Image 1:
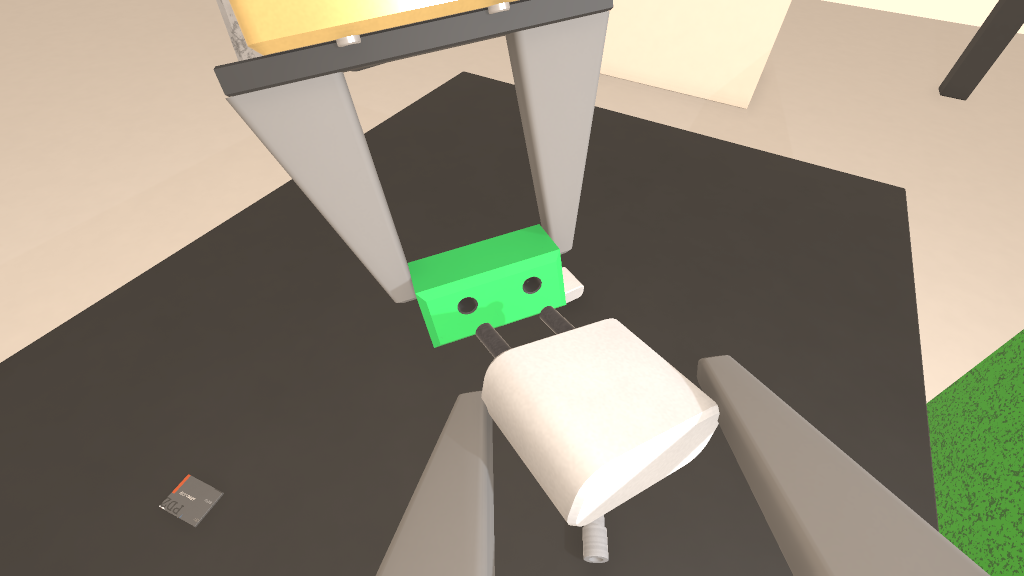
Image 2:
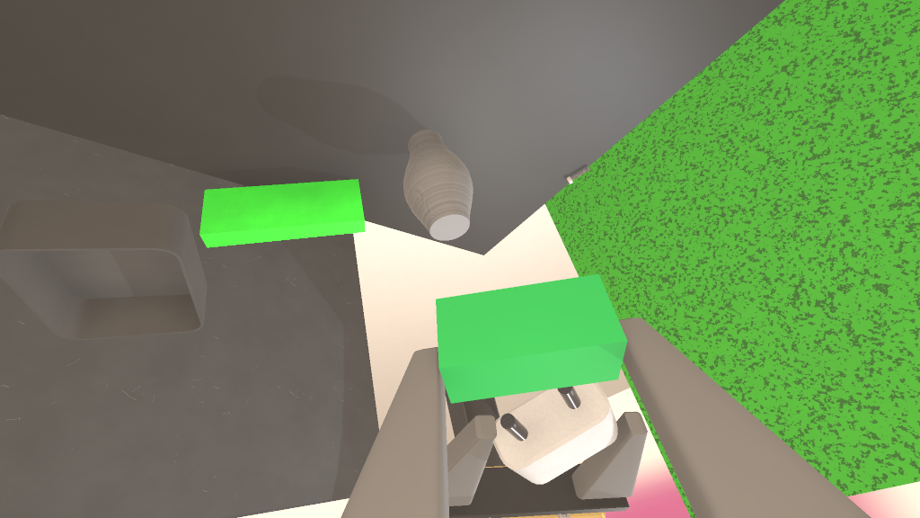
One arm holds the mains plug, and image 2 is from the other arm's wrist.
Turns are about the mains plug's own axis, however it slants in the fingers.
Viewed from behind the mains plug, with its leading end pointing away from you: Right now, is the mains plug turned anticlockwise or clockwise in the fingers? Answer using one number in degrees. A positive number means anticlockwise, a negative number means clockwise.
-20
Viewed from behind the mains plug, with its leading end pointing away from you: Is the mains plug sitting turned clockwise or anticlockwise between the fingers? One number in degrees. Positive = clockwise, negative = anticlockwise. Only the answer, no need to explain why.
20
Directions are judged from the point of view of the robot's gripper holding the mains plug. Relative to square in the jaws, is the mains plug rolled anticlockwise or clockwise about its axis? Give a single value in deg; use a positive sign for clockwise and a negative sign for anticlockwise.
20
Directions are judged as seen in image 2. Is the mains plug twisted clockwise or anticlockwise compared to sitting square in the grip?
anticlockwise
